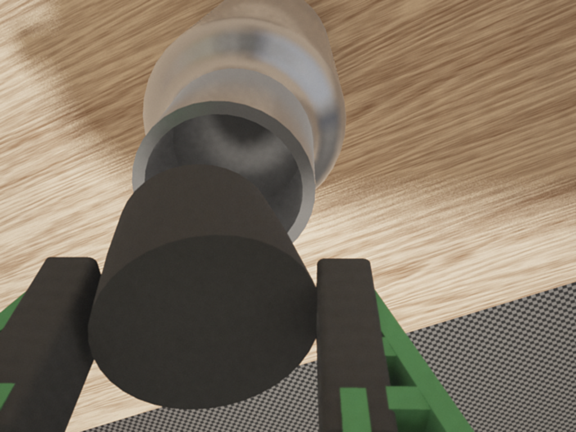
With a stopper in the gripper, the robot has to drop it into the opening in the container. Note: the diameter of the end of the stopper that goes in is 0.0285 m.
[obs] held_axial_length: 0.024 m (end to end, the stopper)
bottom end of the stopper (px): x=197, y=233
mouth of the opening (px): x=223, y=191
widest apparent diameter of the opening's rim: 159 px
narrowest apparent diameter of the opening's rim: 141 px
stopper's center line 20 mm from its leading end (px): x=207, y=311
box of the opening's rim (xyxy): [144, 114, 302, 257]
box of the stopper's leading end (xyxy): [118, 164, 271, 292]
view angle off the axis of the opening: 27°
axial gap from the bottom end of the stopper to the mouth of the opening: 11.0 mm
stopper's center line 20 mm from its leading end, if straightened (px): x=171, y=307
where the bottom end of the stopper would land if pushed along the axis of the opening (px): x=208, y=204
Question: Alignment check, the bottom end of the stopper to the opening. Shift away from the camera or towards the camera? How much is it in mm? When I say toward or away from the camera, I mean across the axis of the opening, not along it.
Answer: towards, 3.6 mm
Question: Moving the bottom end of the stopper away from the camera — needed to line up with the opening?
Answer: no
